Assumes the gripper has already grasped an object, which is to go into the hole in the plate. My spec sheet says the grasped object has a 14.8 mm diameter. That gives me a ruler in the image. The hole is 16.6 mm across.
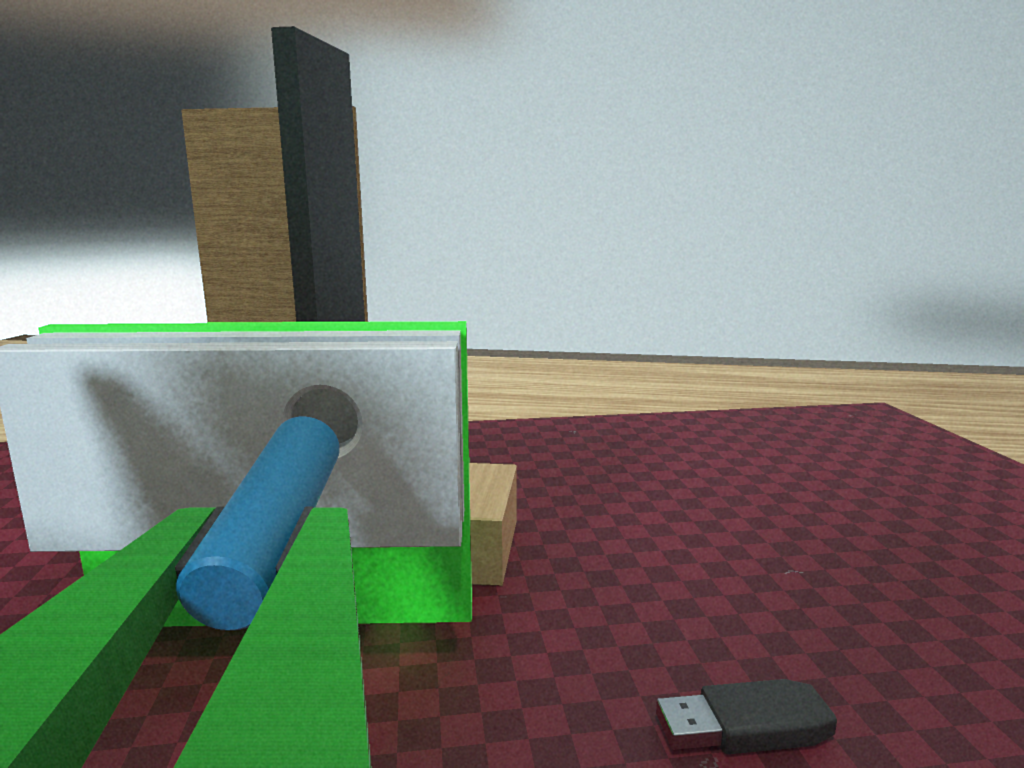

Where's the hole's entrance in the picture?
(322, 423)
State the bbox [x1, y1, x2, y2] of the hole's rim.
[288, 390, 356, 454]
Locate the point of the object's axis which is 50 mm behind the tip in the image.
(223, 594)
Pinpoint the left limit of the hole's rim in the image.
(288, 423)
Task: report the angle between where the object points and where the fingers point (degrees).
0°
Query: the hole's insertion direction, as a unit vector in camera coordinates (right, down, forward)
[-0.02, -0.27, 0.96]
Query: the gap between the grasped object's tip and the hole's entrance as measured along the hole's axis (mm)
14 mm
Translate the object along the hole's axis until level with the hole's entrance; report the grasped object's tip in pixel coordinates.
(322, 423)
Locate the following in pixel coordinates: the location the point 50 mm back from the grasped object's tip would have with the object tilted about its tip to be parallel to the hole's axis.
(224, 555)
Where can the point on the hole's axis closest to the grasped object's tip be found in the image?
(307, 443)
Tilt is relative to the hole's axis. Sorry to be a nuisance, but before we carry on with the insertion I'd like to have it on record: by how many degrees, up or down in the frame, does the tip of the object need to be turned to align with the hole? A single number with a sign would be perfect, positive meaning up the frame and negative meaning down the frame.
-8°
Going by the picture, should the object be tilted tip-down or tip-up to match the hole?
tip-down
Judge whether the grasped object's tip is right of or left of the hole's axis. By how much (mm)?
0 mm
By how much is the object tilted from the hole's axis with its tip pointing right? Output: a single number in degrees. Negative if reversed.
+1
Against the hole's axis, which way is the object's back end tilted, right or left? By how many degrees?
Left, 1°
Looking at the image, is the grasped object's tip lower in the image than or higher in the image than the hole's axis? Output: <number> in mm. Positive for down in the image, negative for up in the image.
0
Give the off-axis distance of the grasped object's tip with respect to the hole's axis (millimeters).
0 mm
